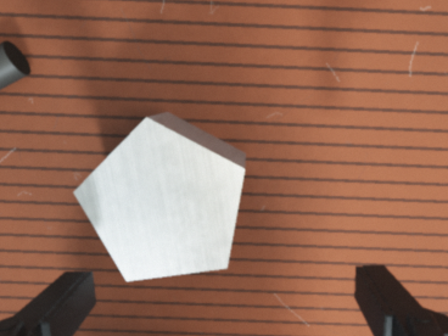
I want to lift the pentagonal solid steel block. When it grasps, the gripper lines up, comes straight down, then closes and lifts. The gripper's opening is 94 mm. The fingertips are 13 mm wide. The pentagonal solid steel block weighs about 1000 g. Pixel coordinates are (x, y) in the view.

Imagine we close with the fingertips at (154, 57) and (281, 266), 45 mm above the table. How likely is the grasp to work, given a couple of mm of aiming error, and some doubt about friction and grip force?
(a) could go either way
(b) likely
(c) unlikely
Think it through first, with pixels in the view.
Way in: clear.
Between the pads: nothing. They close 2 mm short of it.
Answer: c
